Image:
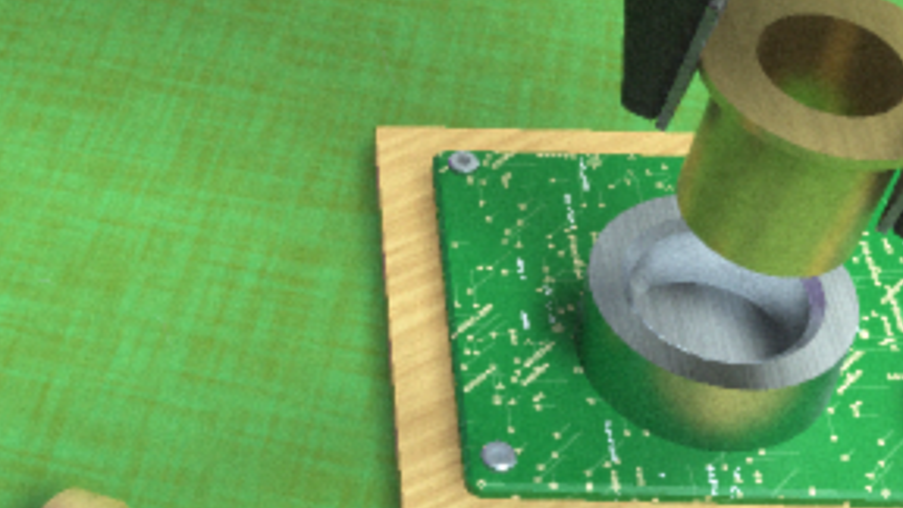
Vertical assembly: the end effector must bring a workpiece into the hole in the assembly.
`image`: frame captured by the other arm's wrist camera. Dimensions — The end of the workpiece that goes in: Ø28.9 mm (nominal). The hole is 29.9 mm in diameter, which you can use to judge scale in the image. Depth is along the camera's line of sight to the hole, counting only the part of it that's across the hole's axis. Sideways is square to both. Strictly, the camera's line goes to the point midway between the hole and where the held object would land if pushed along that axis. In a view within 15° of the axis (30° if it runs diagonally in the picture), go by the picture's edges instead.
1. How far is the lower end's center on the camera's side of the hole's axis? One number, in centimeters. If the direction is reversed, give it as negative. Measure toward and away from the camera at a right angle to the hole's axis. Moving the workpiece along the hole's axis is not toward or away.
0.4
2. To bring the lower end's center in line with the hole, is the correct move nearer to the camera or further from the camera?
Further
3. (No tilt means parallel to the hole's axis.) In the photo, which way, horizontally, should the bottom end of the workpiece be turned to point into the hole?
Right
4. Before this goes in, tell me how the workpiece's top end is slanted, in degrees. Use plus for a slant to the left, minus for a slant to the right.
-4°
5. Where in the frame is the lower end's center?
(767, 208)
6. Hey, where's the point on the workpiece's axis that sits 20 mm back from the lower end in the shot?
(808, 117)
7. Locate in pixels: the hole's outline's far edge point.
(741, 229)
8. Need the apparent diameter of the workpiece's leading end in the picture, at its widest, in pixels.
191 px
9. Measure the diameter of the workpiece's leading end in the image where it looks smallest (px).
124 px
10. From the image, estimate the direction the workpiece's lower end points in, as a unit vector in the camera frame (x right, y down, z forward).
[-0.07, 0.69, 0.72]
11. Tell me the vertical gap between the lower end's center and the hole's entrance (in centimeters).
2.4 cm
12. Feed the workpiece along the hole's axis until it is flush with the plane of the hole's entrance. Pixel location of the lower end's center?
(734, 308)
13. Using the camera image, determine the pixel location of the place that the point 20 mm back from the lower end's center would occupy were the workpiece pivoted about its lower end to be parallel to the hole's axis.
(798, 113)
